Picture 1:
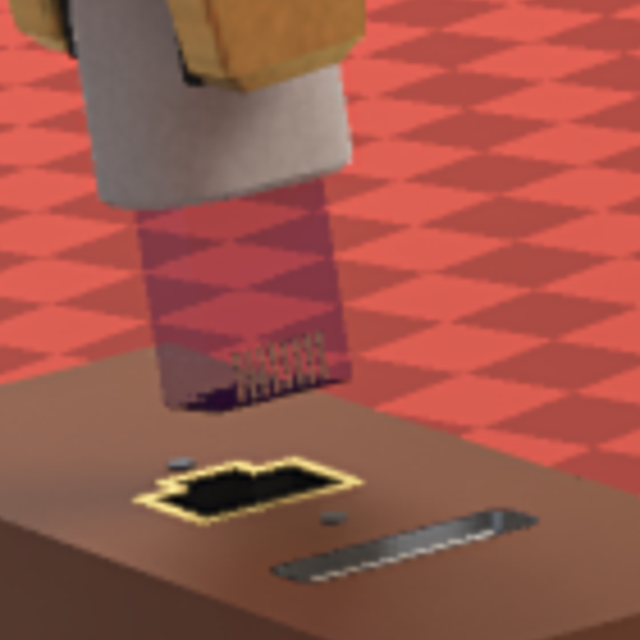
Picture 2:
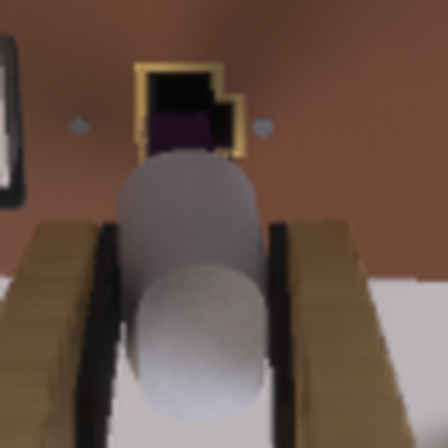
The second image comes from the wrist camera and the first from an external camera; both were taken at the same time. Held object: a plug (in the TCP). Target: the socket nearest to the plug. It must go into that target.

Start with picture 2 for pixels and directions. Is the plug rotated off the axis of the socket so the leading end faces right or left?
left

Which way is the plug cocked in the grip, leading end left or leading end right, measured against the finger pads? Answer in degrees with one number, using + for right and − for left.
-5

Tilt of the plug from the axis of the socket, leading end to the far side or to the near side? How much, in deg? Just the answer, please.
1 deg to the far side

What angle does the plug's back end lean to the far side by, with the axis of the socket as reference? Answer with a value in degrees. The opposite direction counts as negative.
-1

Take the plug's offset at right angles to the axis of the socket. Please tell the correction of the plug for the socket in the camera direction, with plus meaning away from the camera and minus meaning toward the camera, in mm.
-1.3 mm

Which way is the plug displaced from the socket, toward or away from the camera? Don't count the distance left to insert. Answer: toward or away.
away
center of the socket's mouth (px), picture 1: (249, 491)
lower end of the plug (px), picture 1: (258, 394)
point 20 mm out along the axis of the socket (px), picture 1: (227, 215)
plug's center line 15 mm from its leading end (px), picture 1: (226, 184)
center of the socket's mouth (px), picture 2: (180, 125)
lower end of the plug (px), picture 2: (175, 166)
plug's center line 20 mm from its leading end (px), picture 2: (189, 261)
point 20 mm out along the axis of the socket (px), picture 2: (168, 215)
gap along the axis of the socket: 6.8 mm
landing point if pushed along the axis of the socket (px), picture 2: (179, 136)
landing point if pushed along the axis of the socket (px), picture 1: (266, 487)
